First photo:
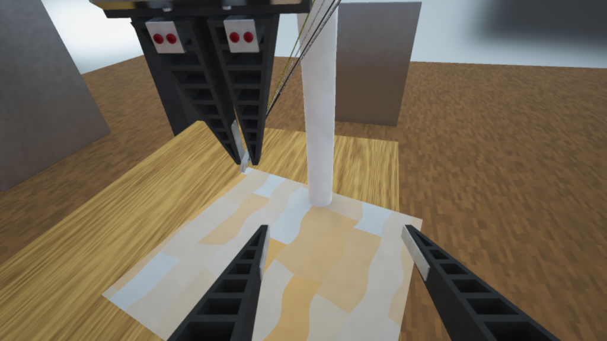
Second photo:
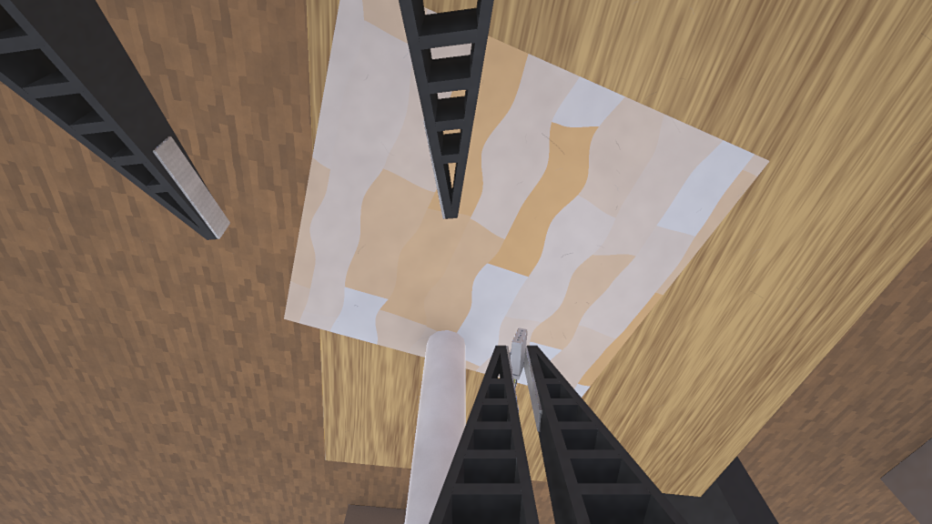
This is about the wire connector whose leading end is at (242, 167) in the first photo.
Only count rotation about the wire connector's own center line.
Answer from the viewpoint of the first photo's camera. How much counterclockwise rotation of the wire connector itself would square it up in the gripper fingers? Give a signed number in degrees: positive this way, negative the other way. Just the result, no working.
20
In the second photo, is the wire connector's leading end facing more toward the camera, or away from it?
Toward
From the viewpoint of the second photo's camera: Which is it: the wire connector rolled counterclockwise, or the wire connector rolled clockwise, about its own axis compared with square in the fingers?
Clockwise
